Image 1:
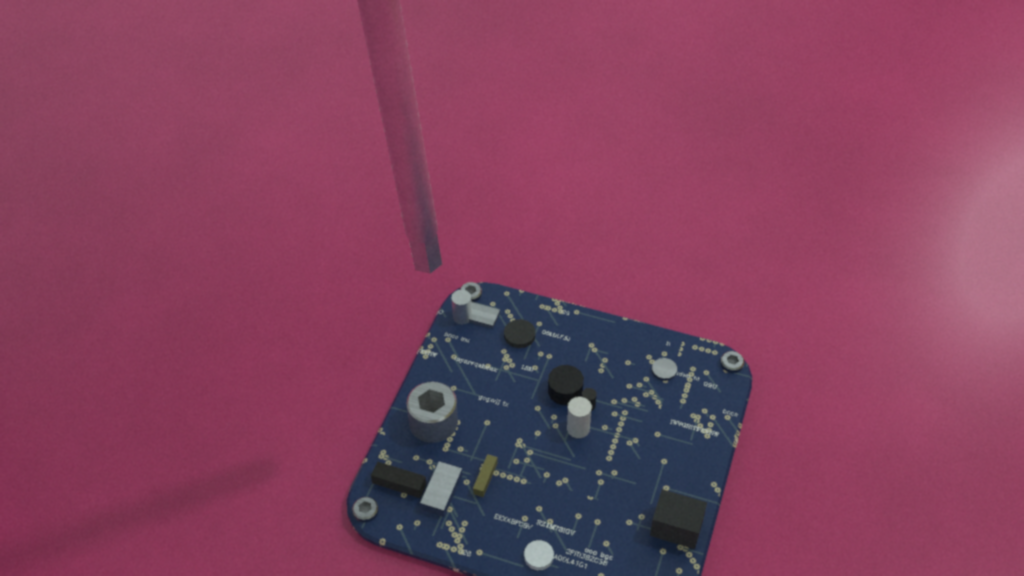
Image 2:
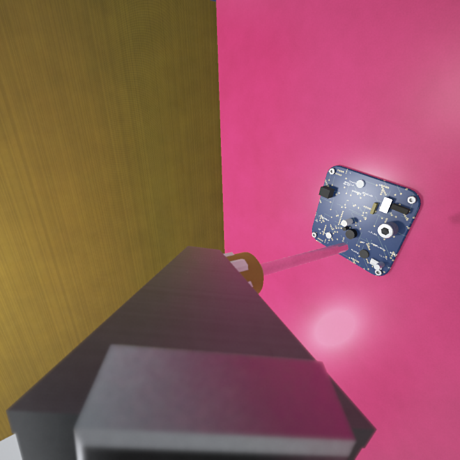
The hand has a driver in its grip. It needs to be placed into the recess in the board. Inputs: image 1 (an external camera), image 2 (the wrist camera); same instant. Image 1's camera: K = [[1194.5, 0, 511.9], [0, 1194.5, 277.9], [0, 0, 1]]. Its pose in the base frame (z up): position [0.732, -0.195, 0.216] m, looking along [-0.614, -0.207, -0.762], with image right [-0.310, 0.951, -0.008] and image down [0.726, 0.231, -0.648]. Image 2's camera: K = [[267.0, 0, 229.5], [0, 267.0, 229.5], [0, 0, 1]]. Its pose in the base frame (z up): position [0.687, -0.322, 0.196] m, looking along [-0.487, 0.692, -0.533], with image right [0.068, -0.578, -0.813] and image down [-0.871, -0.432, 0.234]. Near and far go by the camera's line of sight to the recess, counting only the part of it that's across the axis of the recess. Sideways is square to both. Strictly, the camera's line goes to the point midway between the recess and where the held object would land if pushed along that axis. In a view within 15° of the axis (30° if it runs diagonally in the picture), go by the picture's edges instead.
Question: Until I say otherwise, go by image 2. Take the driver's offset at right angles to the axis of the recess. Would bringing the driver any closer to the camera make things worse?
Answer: No

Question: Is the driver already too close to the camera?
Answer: No

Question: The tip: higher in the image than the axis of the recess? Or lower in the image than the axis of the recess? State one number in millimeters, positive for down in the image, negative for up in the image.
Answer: -2

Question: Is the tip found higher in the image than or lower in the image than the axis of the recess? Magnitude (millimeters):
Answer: Higher, 2 mm

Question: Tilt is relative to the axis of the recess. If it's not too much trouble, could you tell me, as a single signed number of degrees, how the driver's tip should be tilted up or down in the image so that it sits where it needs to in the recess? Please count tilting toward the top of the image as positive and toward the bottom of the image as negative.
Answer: +5°

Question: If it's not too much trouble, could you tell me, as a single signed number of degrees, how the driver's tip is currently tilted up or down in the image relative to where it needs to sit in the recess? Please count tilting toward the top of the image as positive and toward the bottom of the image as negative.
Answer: -5°

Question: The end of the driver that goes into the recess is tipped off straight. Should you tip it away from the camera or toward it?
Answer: toward

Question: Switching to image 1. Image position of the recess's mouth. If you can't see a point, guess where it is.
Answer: (431, 400)

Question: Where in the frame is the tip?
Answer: (427, 262)

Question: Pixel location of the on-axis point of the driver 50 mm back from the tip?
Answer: (391, 68)

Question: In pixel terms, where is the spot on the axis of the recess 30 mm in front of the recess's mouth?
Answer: (421, 310)

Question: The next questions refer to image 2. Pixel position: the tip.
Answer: (344, 246)

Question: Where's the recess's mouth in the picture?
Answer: (384, 231)

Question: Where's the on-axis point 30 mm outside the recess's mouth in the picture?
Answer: (361, 242)

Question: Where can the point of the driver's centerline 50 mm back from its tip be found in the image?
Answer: (289, 262)

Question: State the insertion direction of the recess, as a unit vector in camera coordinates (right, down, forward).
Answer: [0.81, -0.23, 0.53]

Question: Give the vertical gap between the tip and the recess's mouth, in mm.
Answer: 45 mm

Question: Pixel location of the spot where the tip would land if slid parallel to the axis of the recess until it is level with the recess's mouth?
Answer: (382, 229)

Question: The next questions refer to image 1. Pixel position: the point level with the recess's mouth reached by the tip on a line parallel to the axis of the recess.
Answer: (440, 403)

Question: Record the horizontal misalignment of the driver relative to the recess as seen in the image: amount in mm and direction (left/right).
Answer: 2 mm right

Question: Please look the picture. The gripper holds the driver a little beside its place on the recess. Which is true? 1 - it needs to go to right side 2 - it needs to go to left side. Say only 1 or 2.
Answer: 2
